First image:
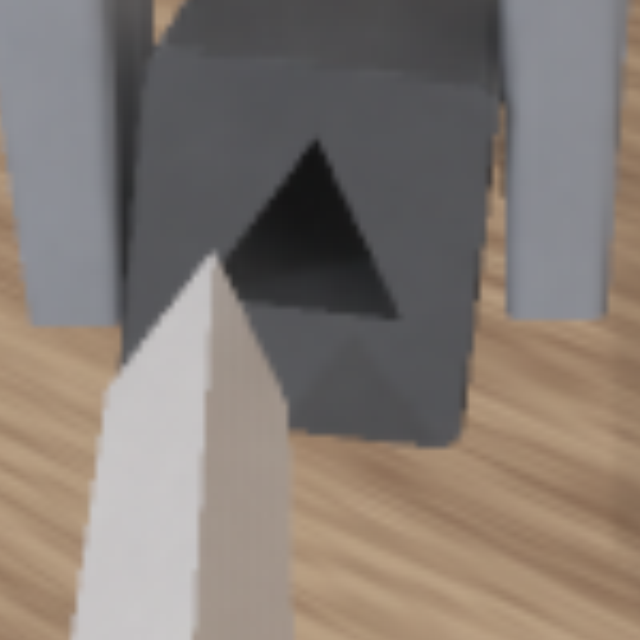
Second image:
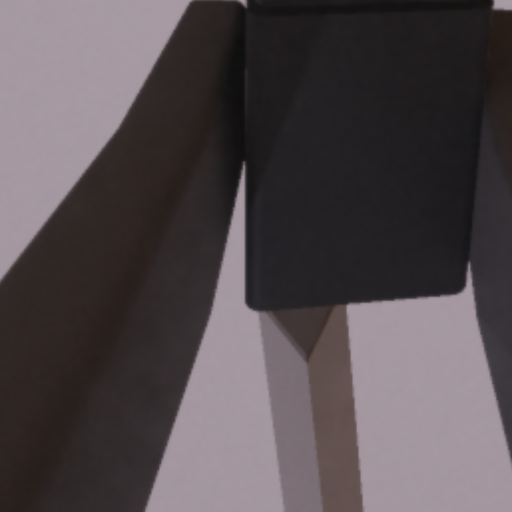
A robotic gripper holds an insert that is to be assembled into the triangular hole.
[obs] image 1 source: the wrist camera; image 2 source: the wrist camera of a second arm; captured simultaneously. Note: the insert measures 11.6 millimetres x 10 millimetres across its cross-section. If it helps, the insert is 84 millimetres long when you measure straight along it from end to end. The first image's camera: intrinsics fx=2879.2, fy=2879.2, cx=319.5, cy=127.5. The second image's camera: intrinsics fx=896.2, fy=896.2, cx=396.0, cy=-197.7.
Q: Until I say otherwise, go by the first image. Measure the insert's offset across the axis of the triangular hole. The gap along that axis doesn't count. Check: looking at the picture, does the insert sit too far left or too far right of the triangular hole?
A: Too far left
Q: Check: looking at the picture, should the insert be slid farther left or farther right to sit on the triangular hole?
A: Farther right
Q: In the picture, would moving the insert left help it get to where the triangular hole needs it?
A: No
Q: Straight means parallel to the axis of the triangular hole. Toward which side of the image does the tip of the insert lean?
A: Left
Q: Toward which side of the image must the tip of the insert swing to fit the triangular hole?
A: Right
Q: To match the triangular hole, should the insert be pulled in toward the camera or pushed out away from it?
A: Pulled in
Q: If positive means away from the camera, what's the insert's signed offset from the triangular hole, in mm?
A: +2.9 mm
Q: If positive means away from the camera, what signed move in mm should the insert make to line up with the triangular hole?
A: -2.9 mm
